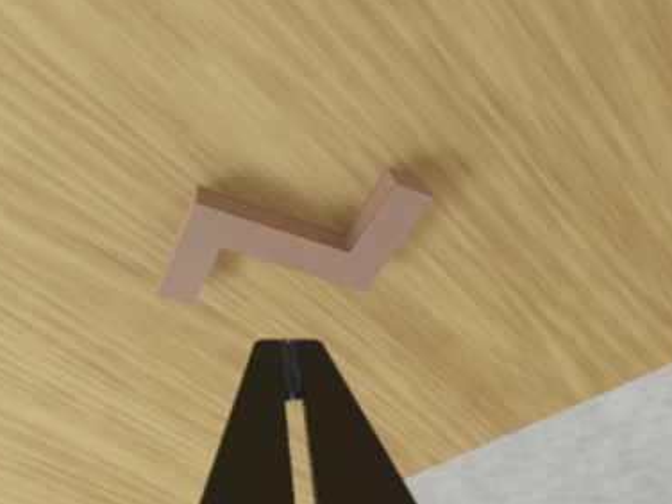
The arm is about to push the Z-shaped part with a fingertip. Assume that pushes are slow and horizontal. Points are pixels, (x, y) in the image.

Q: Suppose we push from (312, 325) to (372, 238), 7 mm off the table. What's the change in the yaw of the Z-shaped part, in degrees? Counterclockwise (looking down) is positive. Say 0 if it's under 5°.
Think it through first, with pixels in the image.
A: In the image, it goes mostly up.
The center of mass is at (284, 240).
The push's line passes right of the center of mass.
Pushing up, right of the center of mass, turns it counterclockwise.
Answer: 23
